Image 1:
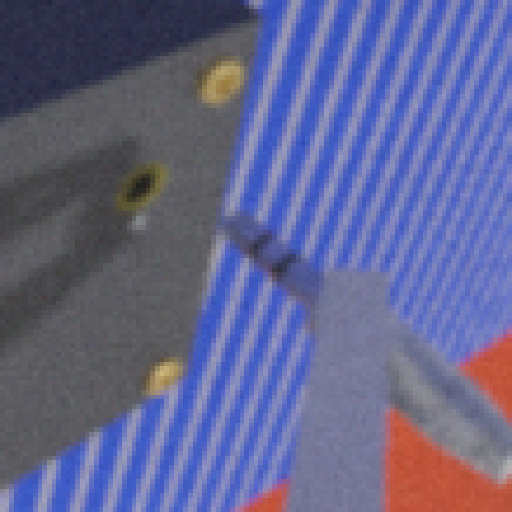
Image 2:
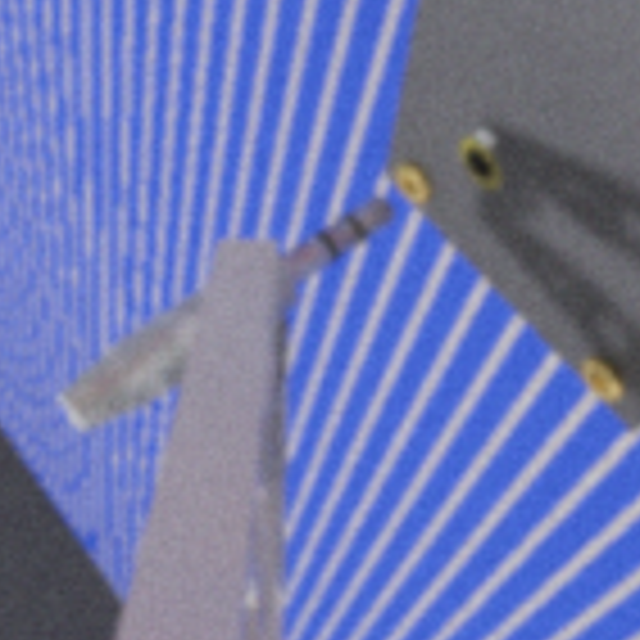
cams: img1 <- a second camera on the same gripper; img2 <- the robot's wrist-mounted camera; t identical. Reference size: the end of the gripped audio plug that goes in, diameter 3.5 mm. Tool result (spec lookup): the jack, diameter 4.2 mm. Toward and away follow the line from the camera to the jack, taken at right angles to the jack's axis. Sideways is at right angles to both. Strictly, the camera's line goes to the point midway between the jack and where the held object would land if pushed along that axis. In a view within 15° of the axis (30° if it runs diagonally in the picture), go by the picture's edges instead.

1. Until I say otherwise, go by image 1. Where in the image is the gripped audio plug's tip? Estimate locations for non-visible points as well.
(231, 221)

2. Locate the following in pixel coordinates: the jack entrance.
(141, 187)

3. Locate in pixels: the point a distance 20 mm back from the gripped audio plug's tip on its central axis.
(375, 344)

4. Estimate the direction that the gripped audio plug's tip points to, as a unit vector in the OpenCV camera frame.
[-0.75, -0.56, 0.36]

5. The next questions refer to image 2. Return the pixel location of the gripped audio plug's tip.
(387, 206)

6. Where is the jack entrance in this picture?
(480, 164)

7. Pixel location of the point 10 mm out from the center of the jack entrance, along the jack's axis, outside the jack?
(407, 210)

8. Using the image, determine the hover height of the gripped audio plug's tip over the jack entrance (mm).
10.1

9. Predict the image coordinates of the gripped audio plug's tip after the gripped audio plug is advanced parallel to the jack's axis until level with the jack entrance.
(459, 160)

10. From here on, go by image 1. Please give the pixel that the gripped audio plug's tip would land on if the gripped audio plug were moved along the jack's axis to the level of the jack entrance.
(165, 160)

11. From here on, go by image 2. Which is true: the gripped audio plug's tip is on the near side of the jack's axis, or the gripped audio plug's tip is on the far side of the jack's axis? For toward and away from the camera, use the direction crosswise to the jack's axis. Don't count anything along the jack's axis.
far side

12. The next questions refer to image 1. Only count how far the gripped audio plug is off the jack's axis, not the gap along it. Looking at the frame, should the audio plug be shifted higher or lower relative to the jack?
Lower

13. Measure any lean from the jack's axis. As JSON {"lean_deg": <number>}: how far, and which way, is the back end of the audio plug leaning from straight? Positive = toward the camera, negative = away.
{"lean_deg": 2}

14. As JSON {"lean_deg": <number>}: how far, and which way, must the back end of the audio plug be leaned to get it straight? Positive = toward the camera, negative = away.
{"lean_deg": -2}

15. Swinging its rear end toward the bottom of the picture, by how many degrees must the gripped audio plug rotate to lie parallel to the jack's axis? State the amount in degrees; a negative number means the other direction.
1

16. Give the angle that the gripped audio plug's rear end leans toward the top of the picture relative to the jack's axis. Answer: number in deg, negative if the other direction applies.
1
